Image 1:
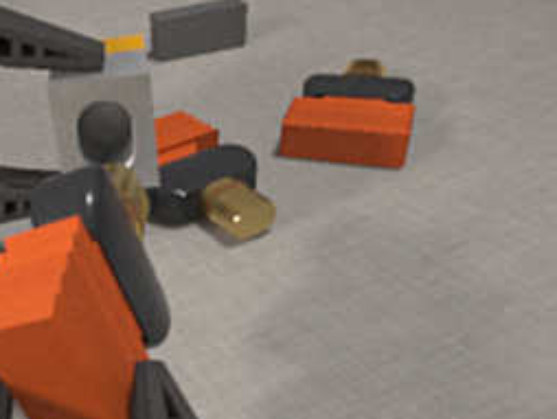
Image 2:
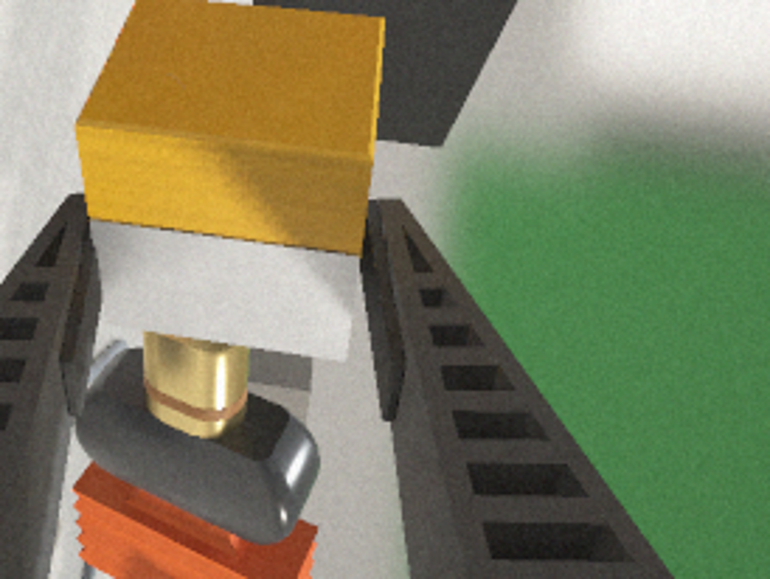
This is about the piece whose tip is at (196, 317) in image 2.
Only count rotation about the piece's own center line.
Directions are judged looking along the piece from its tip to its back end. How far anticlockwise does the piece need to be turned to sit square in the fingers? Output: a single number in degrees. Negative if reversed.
26

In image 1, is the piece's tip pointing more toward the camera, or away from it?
Away

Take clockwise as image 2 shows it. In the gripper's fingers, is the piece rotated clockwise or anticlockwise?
Clockwise

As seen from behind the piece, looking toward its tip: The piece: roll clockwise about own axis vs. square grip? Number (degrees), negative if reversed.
-26
